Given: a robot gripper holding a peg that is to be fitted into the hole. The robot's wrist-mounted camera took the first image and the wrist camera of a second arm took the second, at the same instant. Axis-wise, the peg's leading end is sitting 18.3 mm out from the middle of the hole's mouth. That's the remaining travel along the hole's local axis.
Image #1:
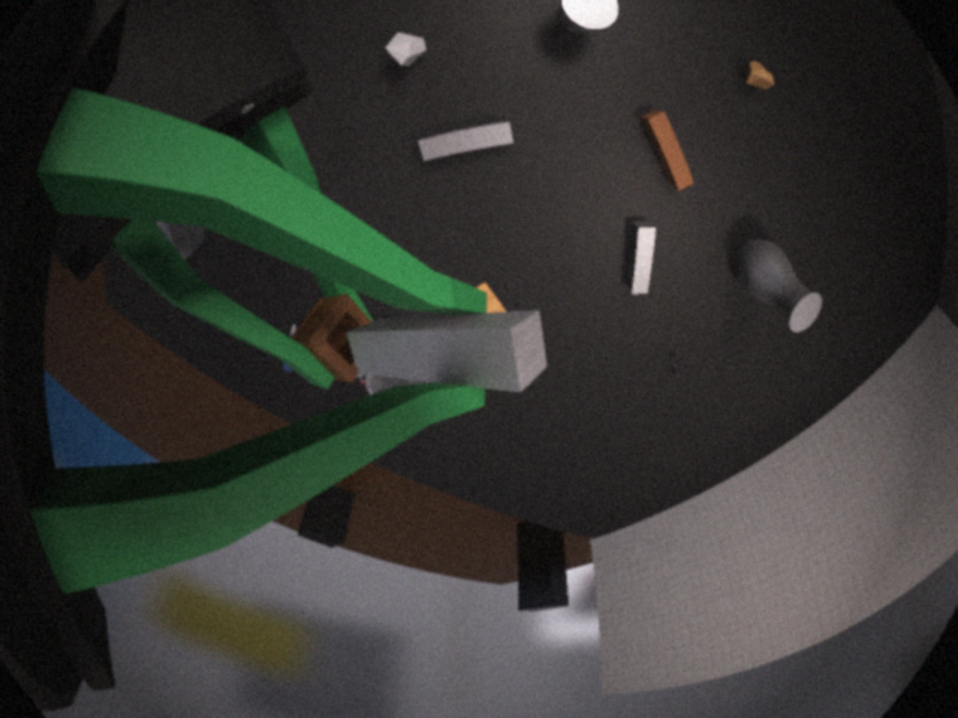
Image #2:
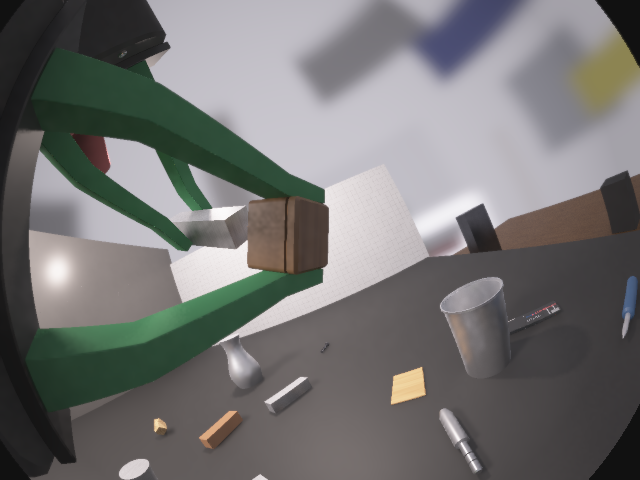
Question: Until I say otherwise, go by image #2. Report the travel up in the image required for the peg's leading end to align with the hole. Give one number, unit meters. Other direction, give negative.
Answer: -0.0036

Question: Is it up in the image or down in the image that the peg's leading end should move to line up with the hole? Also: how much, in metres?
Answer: 0.0036 m down

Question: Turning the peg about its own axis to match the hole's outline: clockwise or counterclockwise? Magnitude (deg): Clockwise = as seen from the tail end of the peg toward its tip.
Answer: 30.2° counterclockwise

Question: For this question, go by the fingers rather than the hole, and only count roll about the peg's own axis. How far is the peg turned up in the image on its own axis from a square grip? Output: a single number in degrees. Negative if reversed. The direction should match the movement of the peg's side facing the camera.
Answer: 21.4

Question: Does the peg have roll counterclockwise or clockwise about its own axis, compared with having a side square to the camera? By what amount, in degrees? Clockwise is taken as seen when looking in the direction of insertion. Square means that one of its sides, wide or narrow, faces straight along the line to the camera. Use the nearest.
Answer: 27.8° clockwise

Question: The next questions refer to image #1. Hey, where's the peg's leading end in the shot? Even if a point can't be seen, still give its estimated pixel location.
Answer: (368, 345)

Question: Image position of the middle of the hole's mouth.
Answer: (348, 338)

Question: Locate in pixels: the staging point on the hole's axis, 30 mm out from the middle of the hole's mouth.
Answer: (392, 338)

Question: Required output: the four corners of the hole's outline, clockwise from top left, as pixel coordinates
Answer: (347, 310), (370, 336), (350, 365), (325, 340)

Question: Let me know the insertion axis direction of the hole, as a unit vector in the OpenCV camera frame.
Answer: [-0.79, -0.03, 0.62]

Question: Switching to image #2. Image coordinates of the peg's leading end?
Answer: (240, 227)

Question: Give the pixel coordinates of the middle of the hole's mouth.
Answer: (268, 234)

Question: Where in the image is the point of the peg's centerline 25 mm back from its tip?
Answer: (211, 227)

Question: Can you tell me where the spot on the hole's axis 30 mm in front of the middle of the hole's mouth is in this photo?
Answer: (226, 233)

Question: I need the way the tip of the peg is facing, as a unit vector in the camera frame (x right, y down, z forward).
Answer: [0.88, 0.02, -0.48]

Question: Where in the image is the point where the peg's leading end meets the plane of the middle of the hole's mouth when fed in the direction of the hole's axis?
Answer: (268, 226)

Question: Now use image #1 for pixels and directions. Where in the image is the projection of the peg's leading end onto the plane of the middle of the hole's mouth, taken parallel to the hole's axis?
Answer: (344, 344)

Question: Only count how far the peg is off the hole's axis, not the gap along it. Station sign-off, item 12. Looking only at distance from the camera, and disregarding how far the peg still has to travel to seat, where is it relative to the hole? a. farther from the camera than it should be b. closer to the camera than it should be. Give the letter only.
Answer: b

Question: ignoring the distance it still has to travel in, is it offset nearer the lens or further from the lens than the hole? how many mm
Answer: nearer the lens, 2.3 mm
